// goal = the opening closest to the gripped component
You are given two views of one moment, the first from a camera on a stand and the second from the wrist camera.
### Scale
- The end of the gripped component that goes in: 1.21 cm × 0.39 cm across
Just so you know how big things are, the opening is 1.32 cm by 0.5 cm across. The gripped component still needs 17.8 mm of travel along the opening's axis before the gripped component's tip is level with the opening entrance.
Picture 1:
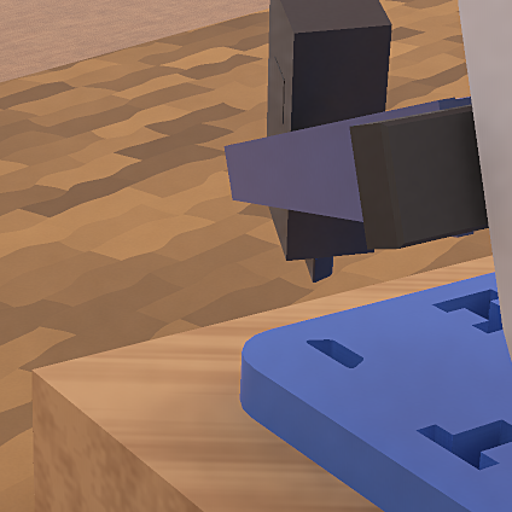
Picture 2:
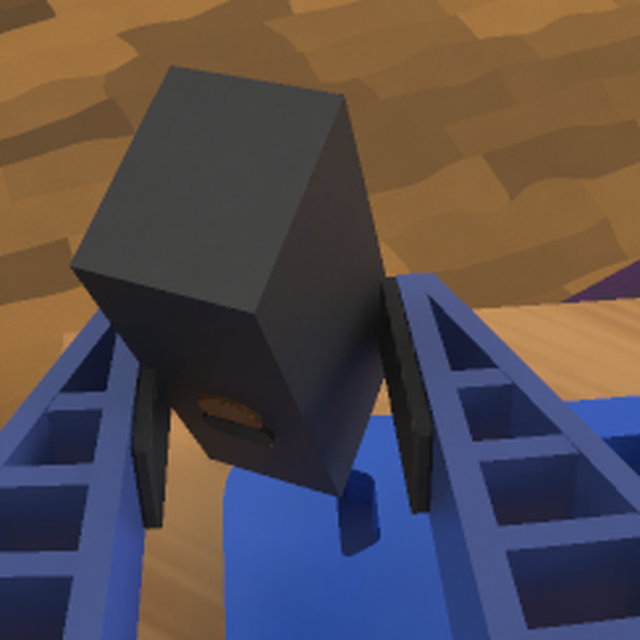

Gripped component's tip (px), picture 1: (316, 261)
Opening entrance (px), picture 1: (337, 351)
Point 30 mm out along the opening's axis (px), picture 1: (348, 193)
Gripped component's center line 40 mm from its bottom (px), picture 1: (326, 57)
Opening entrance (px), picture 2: (357, 509)
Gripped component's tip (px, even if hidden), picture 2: (317, 424)
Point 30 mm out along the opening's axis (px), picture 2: (364, 369)
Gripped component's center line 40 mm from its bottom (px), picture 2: (238, 245)
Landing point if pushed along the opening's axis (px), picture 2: (318, 500)
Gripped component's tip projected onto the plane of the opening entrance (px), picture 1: (310, 354)
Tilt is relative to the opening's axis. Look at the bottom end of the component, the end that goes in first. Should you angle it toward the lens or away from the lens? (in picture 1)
toward
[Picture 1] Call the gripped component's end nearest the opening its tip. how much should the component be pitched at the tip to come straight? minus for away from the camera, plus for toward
+15°
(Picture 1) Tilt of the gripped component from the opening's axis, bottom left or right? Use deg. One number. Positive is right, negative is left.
0
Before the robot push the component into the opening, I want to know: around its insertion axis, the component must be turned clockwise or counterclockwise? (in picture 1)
Counterclockwise
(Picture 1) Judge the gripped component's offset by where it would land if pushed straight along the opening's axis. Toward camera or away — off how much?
2 mm toward the camera.
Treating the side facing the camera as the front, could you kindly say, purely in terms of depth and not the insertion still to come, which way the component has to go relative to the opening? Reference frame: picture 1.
Toward the back
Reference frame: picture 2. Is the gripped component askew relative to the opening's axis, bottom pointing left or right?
Right
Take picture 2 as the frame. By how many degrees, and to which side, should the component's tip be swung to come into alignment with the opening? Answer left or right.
8 degrees, left
